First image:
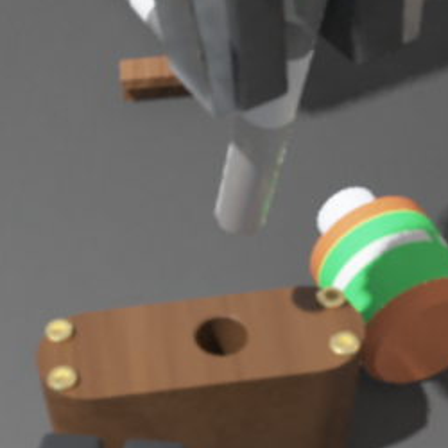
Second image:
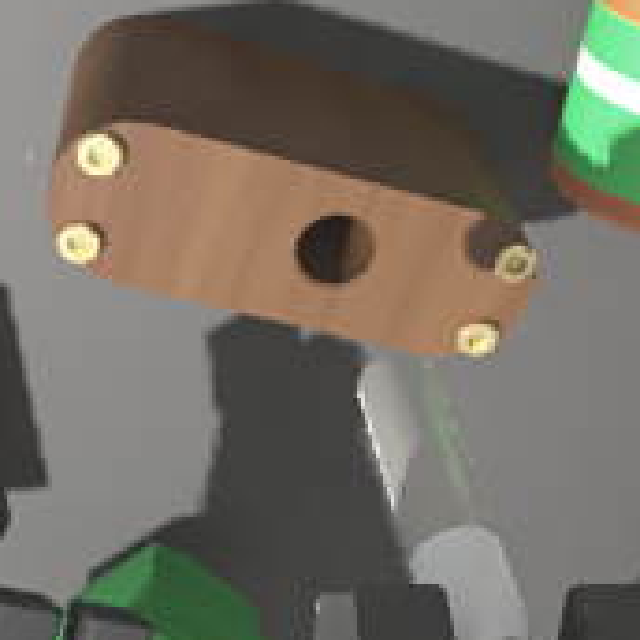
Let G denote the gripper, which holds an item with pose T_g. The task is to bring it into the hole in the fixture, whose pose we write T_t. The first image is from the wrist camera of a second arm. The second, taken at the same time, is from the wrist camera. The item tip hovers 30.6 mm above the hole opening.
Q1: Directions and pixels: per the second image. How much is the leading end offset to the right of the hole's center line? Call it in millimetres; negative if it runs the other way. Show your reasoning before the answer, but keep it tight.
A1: Leading end at (395, 377), hole at (336, 252)
Gap along the axis ≈ 30.6 mm
Pushed straight in, it lands at (365, 248)
Its miss has a component of 28.5 px to the right
Scale that way ≈ 7.19 px/mm
Offset = 28.5 / 7.19 = 4.0 mm
Answer: 4.0
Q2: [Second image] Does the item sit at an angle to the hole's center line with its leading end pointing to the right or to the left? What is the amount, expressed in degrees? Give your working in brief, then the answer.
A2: Leading end at (395, 377)
30 mm back along its center line: (463, 582)
If it were straight, that would be at (437, 557)
The difference has a component of 21.7 px to the right
At about 10.09 px/mm, that's 21.7 / 10.09 = 2.2 mm
Its rear end leans asin(2.2 / 30) = 4° that way, so its leading end points to the left
Answer: 4 degrees left
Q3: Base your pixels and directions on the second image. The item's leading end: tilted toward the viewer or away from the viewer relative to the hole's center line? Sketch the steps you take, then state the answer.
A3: Leading end at (395, 377)
30 mm back along its center line: (463, 582)
If it were straight, that would be at (437, 557)
The difference has a component of 33.6 px away from the viewer
At about 6.92 px/mm, that's 33.6 / 6.92 = 4.9 mm
Its rear end leans asin(4.9 / 30) = 9° that way, so its leading end points toward the viewer
Answer: Toward
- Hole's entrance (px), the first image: (221, 334)
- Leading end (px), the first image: (239, 218)
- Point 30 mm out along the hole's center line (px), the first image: (221, 229)
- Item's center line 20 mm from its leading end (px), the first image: (259, 138)
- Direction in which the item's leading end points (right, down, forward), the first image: [-0.07, 0.50, 0.86]
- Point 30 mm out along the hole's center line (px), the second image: (361, 378)
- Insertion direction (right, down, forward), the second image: [-0.07, -0.62, 0.78]
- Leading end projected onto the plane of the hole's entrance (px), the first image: (237, 327)
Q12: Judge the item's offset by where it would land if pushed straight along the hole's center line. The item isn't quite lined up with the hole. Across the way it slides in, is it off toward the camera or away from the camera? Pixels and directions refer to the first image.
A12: away
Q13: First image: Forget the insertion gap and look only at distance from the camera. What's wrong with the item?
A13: Too far from the camera.
